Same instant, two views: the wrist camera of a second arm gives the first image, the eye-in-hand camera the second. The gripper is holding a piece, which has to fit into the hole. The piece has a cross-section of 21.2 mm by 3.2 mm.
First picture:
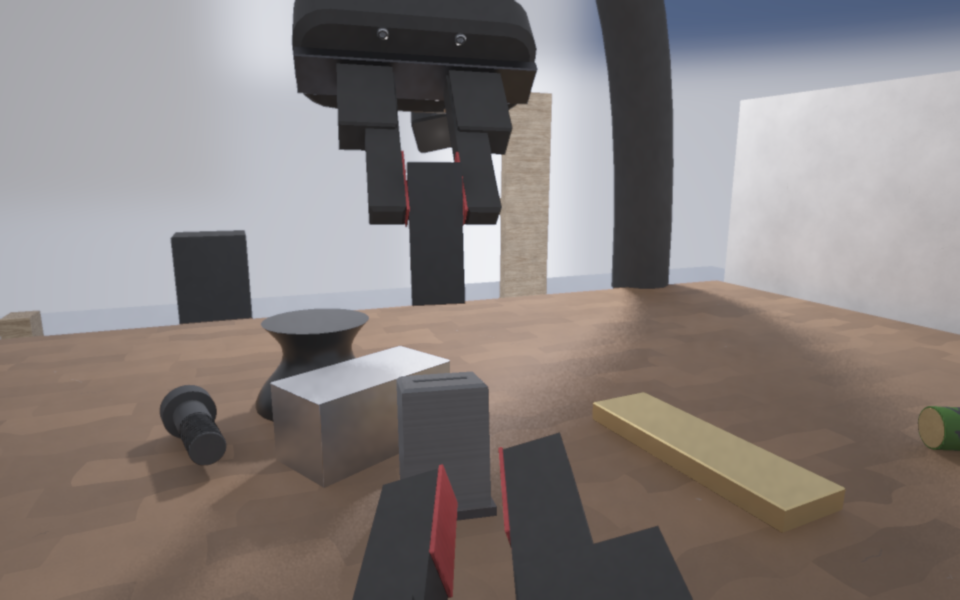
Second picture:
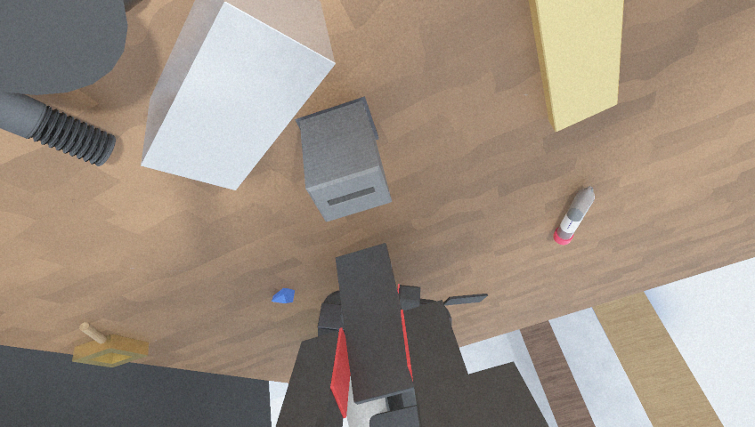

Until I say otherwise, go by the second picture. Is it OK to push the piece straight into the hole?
Yes. It's lined up and straight, so slide it straight in.
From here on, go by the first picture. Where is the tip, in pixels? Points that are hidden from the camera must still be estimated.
[438, 304]
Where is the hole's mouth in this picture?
[440, 379]
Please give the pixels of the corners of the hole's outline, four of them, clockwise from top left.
[413, 380], [466, 376], [468, 378], [414, 382]
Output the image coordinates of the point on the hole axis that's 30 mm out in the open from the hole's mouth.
[438, 305]
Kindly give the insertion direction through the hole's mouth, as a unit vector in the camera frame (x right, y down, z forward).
[0.02, 1.00, 0.09]
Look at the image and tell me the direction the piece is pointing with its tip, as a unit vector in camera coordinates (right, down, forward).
[0.03, 1.00, 0.09]
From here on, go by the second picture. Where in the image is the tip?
[361, 251]
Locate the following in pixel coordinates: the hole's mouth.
[351, 196]
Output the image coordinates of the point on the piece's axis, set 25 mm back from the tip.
[371, 308]
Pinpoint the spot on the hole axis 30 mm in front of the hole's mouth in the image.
[361, 251]
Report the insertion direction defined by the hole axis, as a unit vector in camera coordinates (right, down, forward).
[-0.18, -0.76, 0.62]
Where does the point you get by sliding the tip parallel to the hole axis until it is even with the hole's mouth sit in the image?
[351, 197]
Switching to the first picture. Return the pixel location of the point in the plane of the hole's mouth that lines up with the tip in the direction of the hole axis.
[440, 379]
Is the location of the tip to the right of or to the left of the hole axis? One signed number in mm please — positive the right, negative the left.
0.0
